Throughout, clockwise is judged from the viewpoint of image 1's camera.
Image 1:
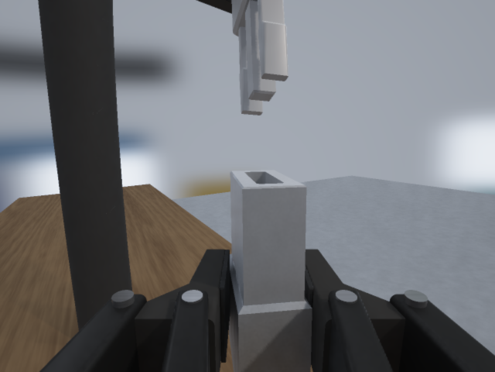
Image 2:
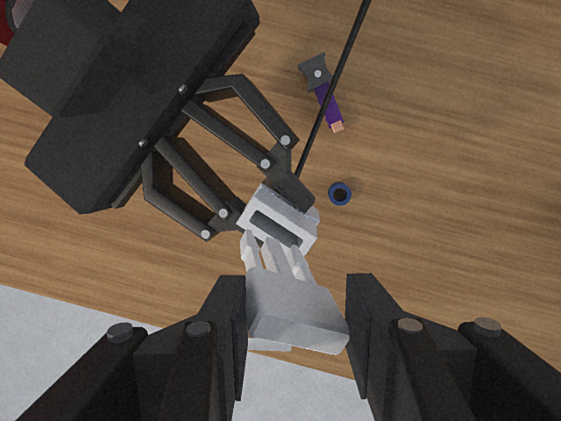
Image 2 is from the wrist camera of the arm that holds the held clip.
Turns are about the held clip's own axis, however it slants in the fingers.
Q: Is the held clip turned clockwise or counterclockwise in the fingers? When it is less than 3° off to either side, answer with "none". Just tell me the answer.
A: Counterclockwise
